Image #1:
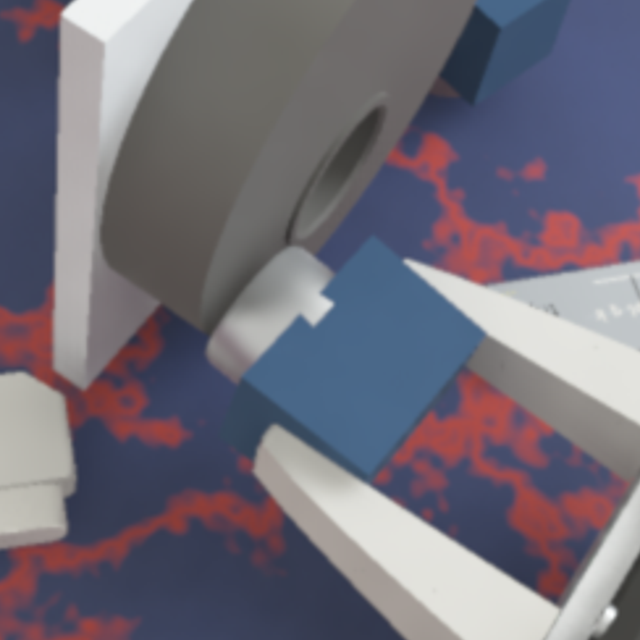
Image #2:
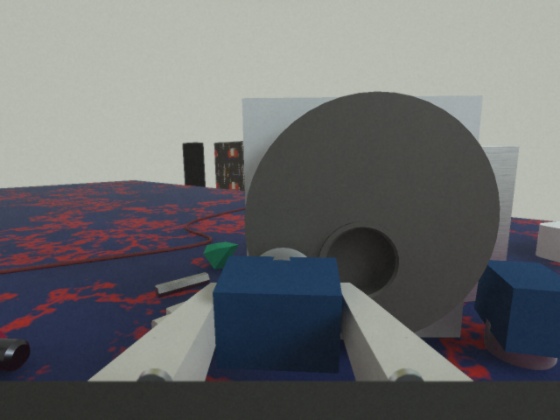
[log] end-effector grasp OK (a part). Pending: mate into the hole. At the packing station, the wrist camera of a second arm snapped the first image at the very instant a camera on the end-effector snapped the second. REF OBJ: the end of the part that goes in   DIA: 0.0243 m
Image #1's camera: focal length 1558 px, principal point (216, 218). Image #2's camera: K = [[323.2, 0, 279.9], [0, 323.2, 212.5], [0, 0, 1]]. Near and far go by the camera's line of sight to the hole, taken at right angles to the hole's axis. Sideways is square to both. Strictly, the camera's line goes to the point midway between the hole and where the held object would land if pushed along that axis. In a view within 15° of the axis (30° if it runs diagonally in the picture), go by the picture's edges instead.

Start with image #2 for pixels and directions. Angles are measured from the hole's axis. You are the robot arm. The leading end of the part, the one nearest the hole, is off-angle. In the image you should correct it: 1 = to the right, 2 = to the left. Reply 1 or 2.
2
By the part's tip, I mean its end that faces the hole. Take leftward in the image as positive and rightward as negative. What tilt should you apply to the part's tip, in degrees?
4°
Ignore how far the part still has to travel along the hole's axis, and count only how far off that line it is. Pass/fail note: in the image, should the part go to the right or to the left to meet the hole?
To the right
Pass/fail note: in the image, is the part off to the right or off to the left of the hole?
Off to the left
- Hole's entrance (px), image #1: (342, 172)
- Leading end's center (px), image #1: (251, 301)
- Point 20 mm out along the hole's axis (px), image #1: (440, 235)
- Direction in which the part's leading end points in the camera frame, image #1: [-0.77, -0.60, 0.22]
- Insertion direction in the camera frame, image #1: [-0.81, -0.54, 0.24]
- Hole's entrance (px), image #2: (361, 264)
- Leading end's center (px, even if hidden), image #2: (283, 278)
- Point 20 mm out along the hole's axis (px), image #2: (377, 285)
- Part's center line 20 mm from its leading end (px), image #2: (280, 306)
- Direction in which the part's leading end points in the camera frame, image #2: [0.06, -0.23, 0.97]
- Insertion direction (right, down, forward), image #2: [0.00, -0.17, 0.98]
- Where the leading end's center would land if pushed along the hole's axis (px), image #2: (283, 277)
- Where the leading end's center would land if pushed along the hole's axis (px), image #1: (245, 297)
